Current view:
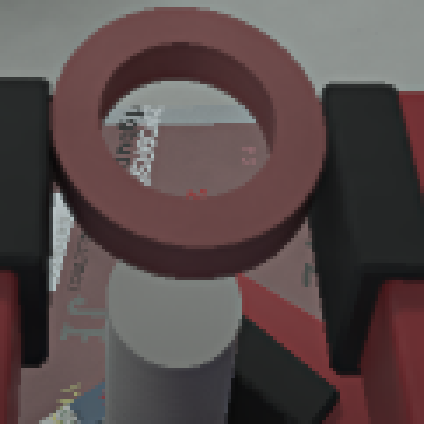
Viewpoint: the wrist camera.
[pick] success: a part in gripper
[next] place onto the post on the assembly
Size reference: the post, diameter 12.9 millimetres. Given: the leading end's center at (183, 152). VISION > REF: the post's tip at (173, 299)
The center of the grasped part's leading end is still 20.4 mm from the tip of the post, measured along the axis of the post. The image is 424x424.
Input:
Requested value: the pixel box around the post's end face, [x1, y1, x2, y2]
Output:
[106, 236, 241, 367]

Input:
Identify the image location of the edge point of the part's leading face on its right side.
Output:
(317, 171)

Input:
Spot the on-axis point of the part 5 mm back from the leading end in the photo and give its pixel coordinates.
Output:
(186, 119)

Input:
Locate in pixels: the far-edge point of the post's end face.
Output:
(178, 236)

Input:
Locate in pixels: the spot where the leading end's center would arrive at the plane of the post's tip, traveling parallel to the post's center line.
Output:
(173, 278)

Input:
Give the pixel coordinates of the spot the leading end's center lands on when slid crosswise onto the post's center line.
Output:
(184, 174)

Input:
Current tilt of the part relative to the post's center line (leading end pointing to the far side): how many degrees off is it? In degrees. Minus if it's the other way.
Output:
+1.9

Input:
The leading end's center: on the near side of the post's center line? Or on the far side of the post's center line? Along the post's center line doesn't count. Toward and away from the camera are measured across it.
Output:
Far side

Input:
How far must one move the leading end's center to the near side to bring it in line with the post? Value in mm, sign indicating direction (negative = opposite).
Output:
+2.0

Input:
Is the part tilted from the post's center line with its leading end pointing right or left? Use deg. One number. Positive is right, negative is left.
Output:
-0.9

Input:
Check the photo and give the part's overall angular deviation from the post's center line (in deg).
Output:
2.0°
